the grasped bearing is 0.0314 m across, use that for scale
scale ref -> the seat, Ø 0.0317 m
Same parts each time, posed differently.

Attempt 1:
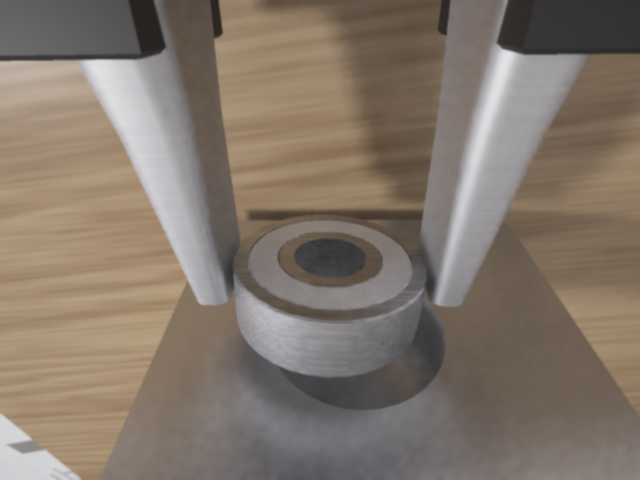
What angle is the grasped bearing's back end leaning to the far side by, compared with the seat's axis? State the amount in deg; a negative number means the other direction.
+7

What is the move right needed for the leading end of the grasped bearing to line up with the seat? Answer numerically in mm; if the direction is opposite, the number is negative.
+5

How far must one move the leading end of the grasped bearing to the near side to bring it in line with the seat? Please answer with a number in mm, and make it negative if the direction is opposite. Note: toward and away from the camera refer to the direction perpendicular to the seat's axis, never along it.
+1

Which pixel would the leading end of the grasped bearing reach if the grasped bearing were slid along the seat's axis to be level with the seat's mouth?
(327, 323)

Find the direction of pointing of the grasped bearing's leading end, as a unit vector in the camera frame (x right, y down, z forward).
[-0.04, 0.87, 0.50]

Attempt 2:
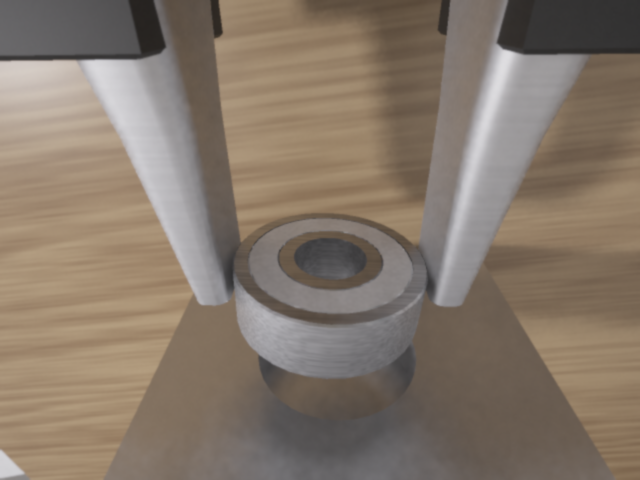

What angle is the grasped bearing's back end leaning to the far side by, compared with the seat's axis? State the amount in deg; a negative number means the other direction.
0

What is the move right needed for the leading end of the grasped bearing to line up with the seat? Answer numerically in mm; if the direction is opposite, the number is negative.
+2

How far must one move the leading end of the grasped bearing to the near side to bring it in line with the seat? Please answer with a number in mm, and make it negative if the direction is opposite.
-3

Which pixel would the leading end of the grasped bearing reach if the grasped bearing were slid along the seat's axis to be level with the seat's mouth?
(327, 359)

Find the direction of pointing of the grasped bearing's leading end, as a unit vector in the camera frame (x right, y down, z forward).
[-0.04, 0.85, 0.53]

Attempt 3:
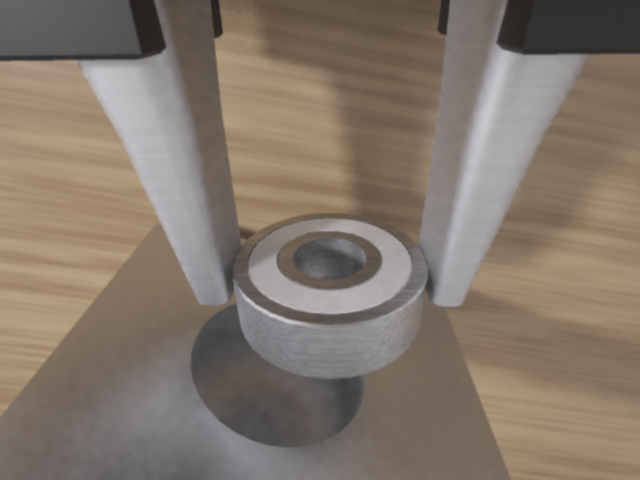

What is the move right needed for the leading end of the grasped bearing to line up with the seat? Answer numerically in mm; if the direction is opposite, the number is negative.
-4

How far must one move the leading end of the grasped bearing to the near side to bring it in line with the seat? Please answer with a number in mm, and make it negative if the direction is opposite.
+5

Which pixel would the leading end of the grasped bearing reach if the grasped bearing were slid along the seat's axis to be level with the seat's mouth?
(311, 347)

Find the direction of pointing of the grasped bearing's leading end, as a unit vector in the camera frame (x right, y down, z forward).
[0.01, 0.85, 0.53]

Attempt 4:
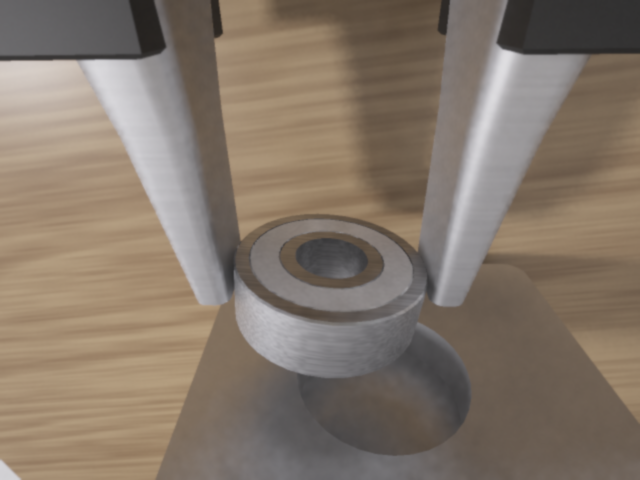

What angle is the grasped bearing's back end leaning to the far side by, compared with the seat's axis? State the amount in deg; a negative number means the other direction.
+1

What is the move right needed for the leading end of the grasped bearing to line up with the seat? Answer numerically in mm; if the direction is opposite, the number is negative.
+11

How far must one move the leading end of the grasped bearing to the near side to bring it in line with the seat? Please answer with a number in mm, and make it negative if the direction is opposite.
+2

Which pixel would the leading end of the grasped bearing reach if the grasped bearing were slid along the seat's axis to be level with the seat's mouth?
(326, 355)

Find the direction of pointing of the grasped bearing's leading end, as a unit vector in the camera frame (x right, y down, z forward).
[-0.08, 0.86, 0.51]

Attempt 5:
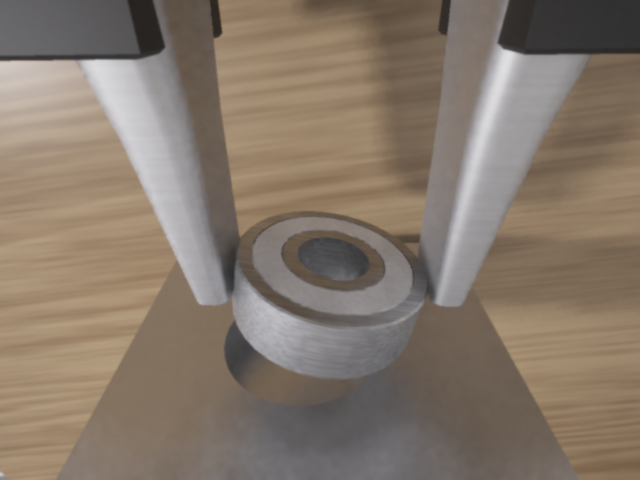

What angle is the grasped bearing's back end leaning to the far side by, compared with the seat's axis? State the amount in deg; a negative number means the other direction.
-1

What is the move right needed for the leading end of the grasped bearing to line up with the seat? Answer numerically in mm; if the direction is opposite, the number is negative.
-4

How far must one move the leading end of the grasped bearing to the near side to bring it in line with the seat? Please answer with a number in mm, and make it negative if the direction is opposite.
-5

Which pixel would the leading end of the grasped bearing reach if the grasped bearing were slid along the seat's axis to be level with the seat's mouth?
(323, 353)

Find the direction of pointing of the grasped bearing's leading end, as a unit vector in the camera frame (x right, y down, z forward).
[-0.17, 0.83, 0.53]

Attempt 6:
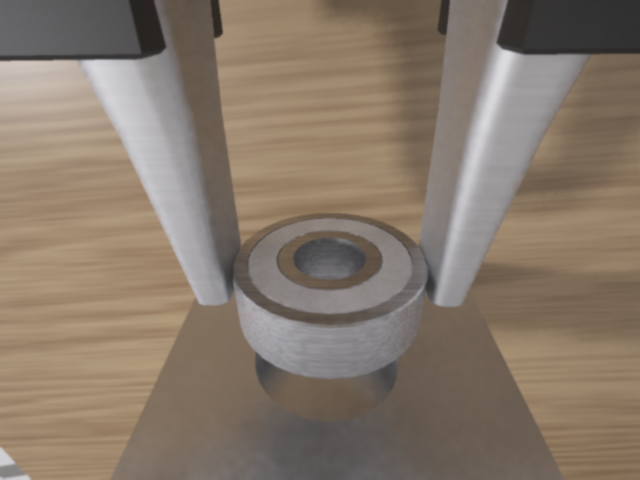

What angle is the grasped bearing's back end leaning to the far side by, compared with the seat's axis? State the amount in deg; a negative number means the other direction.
0

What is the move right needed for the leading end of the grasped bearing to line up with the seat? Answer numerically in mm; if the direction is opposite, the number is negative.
0

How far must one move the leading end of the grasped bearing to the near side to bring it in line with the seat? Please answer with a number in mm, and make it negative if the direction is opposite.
-7

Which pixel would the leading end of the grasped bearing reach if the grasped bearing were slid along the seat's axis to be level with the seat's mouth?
(324, 382)

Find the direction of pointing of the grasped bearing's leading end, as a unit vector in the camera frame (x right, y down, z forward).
[0.01, 0.85, 0.53]

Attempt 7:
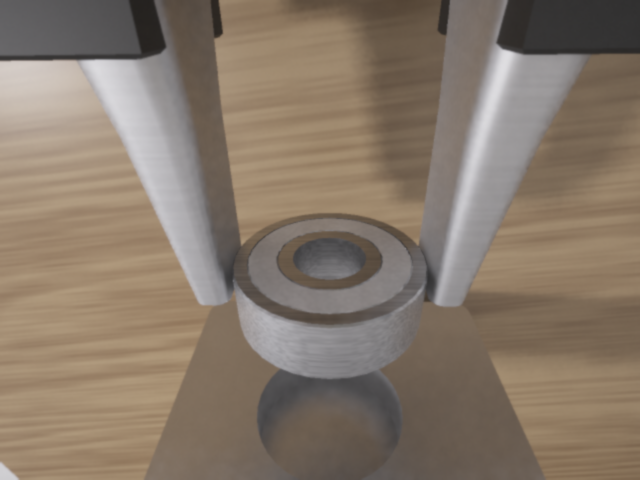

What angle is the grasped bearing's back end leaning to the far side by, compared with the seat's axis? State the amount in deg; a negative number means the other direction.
0

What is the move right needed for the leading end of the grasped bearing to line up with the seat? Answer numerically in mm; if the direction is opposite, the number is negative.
0

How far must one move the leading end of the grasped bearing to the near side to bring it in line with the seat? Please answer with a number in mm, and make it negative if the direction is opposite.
0

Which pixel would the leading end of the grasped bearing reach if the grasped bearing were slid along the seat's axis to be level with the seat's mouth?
(329, 407)

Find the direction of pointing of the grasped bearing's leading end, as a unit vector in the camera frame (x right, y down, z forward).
[0.01, 0.85, 0.53]

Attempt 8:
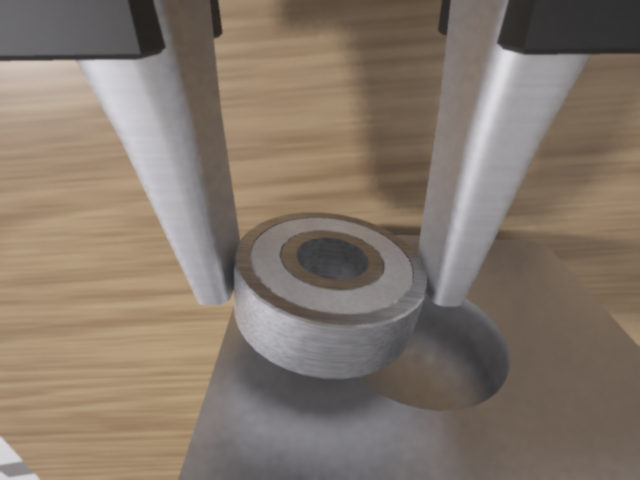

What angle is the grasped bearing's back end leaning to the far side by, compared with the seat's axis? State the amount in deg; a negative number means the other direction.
+1

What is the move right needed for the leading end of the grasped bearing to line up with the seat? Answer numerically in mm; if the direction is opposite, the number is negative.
+17

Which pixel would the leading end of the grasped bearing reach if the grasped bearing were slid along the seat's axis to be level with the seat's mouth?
(323, 326)

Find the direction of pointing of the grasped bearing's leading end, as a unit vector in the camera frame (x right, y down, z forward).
[-0.12, 0.84, 0.52]
